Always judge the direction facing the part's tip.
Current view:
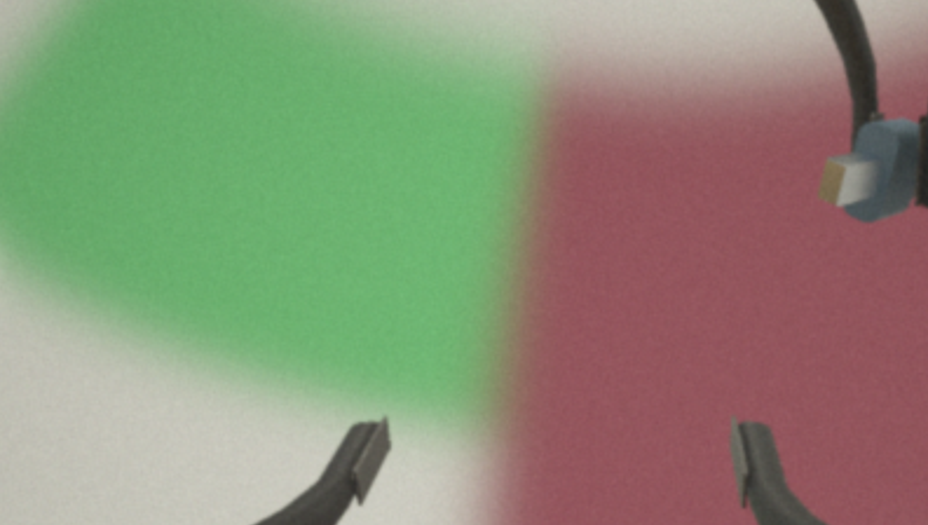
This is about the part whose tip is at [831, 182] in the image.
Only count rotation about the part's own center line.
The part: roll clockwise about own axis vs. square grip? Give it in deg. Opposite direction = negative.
+11
